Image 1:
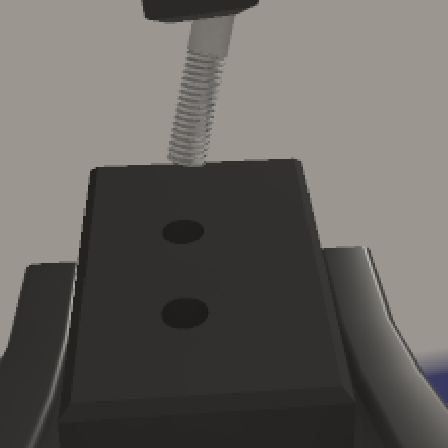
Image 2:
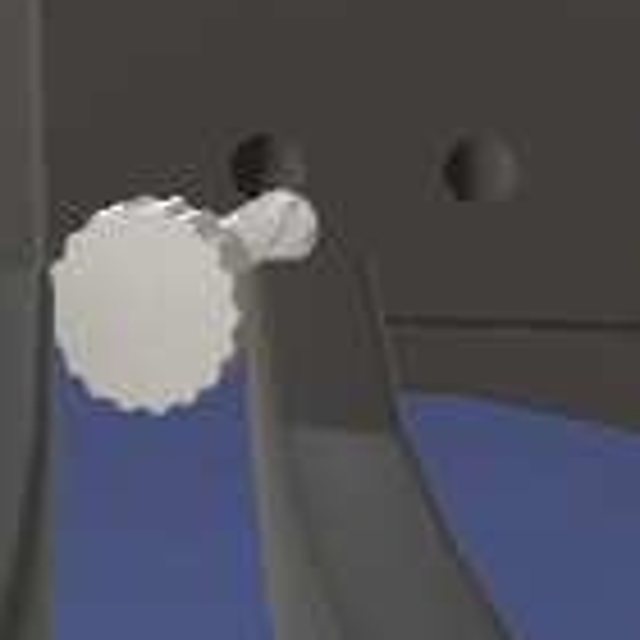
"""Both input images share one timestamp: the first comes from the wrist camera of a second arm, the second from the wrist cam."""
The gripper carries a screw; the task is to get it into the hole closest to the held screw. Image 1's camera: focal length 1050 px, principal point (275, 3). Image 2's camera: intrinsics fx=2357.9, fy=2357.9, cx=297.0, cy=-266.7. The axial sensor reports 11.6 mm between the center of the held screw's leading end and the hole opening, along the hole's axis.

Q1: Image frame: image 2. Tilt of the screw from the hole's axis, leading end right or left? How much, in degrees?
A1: Right, 17°

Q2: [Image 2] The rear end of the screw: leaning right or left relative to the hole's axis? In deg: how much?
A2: Left, 17°

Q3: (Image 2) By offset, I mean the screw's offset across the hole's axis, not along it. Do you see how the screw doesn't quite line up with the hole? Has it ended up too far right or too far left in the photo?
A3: It's ended up too far right.

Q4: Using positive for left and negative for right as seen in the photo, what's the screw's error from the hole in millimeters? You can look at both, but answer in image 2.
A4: -2 mm

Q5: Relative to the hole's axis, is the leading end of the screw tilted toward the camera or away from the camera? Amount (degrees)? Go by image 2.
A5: Away, 11°

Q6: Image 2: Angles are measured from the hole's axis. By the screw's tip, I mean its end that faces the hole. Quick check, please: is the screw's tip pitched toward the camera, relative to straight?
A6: No

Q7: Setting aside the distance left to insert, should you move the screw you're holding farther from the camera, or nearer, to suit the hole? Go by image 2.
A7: Farther

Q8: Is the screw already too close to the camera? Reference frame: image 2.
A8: Yes

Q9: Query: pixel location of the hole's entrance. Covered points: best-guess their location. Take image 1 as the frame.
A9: (182, 231)

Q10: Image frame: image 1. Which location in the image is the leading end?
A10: (186, 160)

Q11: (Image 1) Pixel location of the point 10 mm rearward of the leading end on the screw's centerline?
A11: (201, 80)

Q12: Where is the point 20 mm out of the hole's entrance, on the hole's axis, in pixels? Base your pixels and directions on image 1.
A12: (178, 91)

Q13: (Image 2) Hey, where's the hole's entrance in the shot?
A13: (266, 167)

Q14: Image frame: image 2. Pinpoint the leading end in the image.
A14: (284, 225)

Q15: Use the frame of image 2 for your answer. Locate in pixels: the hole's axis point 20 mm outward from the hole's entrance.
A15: (247, 287)

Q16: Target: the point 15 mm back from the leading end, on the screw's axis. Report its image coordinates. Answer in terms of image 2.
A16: (209, 269)

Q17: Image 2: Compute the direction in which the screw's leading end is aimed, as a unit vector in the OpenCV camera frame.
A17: [0.31, 0.01, 0.95]

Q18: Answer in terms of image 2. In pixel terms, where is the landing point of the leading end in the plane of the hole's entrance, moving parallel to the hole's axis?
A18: (293, 159)

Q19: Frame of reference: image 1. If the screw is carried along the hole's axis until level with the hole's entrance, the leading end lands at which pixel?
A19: (188, 240)

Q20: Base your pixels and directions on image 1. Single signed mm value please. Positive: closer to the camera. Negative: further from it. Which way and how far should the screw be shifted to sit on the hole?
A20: -2
